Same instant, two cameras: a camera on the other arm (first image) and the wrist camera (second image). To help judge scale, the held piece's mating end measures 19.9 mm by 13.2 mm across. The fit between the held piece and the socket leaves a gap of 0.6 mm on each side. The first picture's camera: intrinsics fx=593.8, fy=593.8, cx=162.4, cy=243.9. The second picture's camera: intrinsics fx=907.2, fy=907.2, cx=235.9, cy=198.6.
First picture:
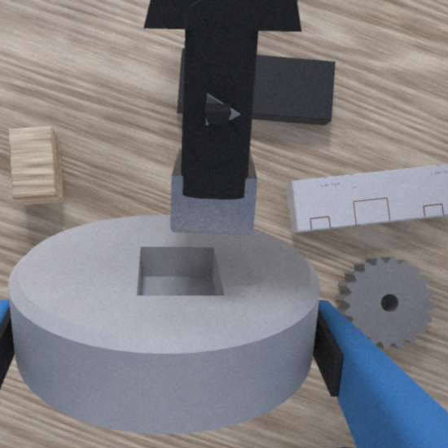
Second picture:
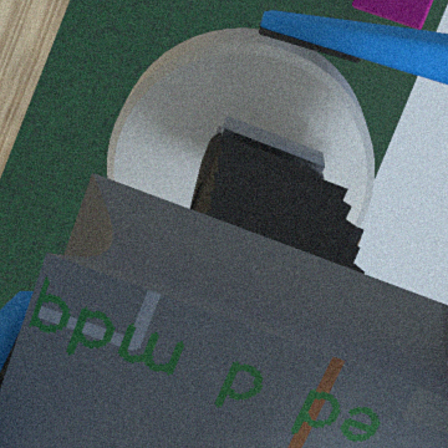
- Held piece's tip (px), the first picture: (211, 215)
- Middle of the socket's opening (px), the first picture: (178, 269)
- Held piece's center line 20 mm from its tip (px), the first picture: (217, 98)
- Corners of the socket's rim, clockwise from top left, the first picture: (140, 246), (213, 247), (224, 295), (136, 295)
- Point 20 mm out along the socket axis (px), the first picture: (180, 160)
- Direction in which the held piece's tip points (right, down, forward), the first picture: [-0.02, 0.93, 0.36]
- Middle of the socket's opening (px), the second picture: (257, 171)
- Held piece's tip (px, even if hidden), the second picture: (262, 162)
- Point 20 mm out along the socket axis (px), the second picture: (256, 208)
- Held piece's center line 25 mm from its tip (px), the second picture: (260, 210)
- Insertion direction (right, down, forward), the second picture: [0.04, -0.38, 0.93]
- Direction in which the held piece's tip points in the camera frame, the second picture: [0.04, -0.36, 0.93]
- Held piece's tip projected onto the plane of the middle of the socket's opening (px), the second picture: (263, 145)
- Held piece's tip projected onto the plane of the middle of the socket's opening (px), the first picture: (209, 268)
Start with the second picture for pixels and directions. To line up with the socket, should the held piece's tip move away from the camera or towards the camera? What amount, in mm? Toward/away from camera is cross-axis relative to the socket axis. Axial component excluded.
5.6 mm away
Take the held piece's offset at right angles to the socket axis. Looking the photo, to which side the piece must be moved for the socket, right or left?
Left
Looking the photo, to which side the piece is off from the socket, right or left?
Right
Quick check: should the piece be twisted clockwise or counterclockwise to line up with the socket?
counterclockwise
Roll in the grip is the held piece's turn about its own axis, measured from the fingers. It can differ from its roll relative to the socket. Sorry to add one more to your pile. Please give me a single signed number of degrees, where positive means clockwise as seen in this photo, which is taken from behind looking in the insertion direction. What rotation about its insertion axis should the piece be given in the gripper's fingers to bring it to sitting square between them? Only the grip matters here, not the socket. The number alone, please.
-20.4
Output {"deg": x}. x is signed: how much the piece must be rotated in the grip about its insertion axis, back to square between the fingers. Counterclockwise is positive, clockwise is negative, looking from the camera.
{"deg": 20.4}
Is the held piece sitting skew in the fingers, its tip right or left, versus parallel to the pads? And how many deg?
1.5° right
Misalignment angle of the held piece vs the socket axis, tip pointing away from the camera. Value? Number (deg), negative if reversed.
1.0
